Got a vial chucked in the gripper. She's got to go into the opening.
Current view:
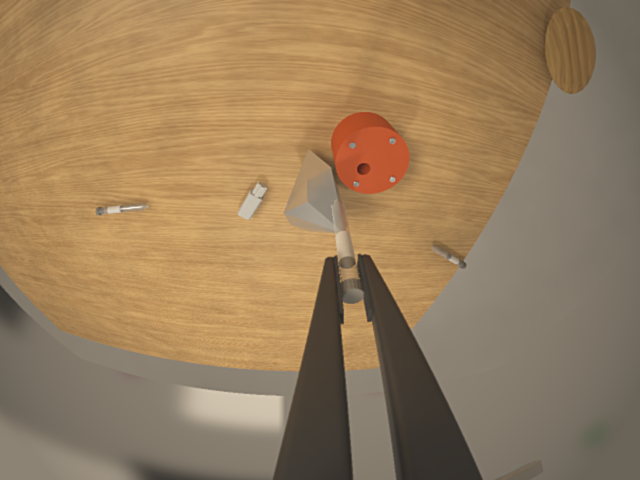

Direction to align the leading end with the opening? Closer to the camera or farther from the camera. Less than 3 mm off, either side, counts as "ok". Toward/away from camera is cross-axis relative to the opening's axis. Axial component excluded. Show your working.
Leading end at (336, 200), opening at (363, 169)
Gap along the axis ≈ 33.7 mm
Pushed straight in, it lands at (333, 179)
Its miss has a component of 1.7 px farther from the camera
Scale that way ≈ 0.95 px/mm
Offset = 1.7 / 0.95 = 1.8 mm
Final answer: ok
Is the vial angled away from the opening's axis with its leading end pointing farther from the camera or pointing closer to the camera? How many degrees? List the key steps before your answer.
If it were straight, the vial would be seen about 36° from end-on
It's seen about 29° from end-on
Its back end leans 36 - 29 = 7° closer to the camera, so its leading end points farther from the camera
Final answer: farther, 7 degrees
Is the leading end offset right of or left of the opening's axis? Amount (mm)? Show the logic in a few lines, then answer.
Leading end at (336, 200), opening at (363, 169)
Gap along the axis ≈ 33.7 mm
Pushed straight in, it lands at (333, 179)
Its miss has a component of 32.3 px left
Scale that way ≈ 1.11 px/mm
Offset = 32.3 / 1.11 = 29.1 mm
Final answer: left, 29.1 mm
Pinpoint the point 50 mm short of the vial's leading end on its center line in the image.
(343, 238)
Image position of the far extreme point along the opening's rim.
(365, 174)
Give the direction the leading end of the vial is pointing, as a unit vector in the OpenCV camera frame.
[-0.02, -0.61, 0.79]
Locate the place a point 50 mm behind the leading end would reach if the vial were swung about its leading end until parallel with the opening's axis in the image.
(344, 244)
